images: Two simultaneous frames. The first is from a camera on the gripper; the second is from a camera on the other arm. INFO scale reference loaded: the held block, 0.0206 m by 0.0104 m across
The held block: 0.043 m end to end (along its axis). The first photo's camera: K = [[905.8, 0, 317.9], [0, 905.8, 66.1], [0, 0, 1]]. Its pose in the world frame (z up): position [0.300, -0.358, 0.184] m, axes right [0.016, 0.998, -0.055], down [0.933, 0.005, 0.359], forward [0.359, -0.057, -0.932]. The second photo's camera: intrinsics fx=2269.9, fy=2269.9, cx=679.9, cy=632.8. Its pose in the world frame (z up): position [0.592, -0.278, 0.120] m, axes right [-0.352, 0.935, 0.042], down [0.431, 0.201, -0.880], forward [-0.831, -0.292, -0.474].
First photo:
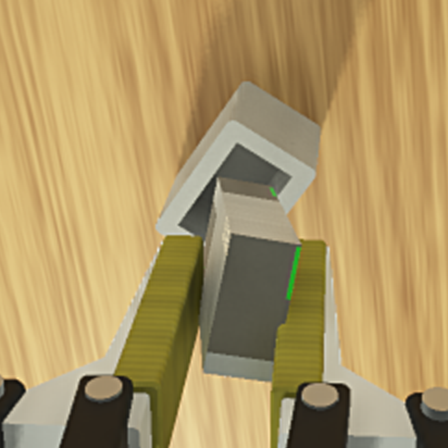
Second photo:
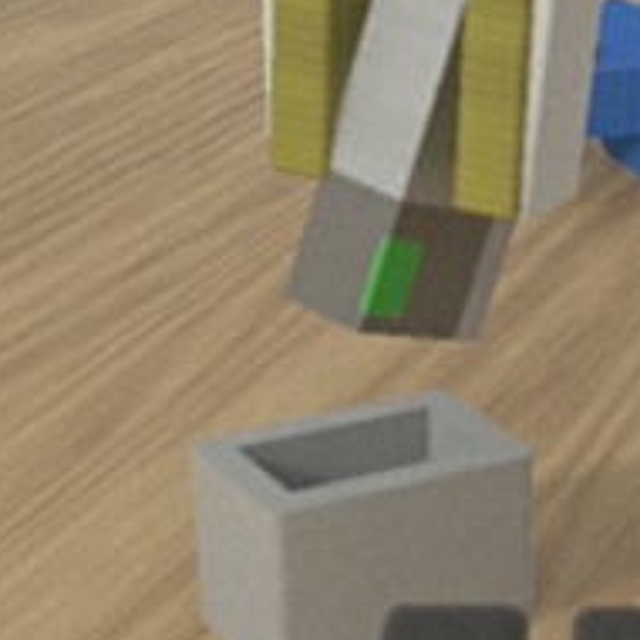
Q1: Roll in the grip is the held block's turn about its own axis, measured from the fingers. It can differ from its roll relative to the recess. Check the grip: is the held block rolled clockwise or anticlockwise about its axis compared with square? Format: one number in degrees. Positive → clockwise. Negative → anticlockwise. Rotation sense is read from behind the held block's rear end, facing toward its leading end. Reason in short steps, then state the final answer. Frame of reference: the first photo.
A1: Across its leading end, its midline runs from [207, 229] to [261, 238]
Square in the fingers, that would run from [206, 234] to [261, 233]
So it's rolled about 10° clockwise
Final answer: +10

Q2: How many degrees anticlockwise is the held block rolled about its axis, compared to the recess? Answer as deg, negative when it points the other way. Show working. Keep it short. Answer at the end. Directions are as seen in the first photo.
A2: Across its leading end, its midline runs from [207, 229] to [261, 238]
Matched to the recess, that would run from [211, 220] to [257, 247]
So it's rolled about 21° anticlockwise
Final answer: +21

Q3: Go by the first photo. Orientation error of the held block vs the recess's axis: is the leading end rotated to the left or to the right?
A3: left

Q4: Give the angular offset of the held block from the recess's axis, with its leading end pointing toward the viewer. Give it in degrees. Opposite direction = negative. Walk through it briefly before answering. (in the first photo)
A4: Leading end at [234, 234]
30 mm back along its center line: [245, 281]
If it were straight, that would be at [207, 334]
The difference has a component of 52.6 px toward the viewer
At about 5.23 px/mm, that's 52.6 / 5.23 = 10.1 mm
Its rear end leans asin(10.1 / 30) = 20° that way, so its leading end points away from the viewer
Final answer: -20

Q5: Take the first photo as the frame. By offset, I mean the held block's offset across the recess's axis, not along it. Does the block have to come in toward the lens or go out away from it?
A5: out

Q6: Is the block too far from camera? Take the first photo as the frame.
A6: No
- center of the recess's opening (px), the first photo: [234, 201]
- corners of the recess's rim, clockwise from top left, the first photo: [237, 142], [292, 176], [231, 257], [177, 225]
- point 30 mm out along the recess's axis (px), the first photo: [209, 286]
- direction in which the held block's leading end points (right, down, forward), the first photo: [-0.15, -0.07, 0.99]
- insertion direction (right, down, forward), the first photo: [0.06, -0.36, 0.93]
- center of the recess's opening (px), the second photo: [362, 447]
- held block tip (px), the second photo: [382, 320]
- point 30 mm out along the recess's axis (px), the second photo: [355, 175]
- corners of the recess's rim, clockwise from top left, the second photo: [234, 447], [429, 406], [489, 448], [290, 493]
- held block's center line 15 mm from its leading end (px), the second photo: [426, 182]
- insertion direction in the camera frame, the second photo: [-0.04, 0.88, 0.47]
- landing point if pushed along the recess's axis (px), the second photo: [385, 447]
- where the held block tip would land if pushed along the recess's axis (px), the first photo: [244, 196]
